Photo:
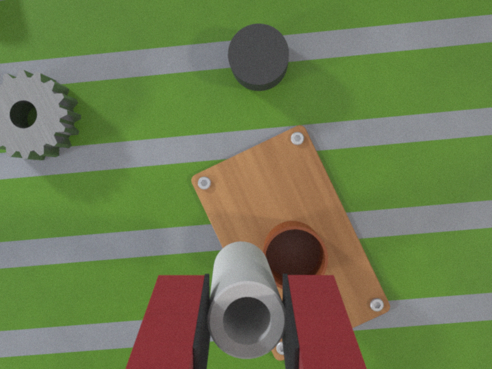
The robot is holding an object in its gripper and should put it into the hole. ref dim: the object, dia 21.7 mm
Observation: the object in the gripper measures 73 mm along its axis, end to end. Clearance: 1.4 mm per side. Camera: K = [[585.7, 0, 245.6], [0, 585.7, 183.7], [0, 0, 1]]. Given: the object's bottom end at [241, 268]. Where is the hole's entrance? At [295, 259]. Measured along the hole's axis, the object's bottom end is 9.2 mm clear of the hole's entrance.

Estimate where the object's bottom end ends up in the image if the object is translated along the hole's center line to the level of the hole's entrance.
[242, 265]
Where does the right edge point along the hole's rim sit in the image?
[325, 259]
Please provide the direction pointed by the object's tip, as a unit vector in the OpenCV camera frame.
[-0.03, -0.05, 1.00]
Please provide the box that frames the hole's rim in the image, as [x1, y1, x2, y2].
[265, 229, 325, 288]
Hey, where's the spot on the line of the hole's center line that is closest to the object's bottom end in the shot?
[295, 262]
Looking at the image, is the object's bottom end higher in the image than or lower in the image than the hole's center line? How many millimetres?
lower, 2.7 mm
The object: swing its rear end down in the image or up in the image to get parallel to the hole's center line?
up
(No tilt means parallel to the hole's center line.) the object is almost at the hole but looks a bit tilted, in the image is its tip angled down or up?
its tip is angled up.
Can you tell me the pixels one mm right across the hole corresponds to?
2.4
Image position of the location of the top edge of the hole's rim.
[295, 229]
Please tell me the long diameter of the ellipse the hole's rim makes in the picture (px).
60 px
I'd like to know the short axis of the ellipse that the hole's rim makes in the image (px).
59 px
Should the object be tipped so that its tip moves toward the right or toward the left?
Its tip should move toward the right.
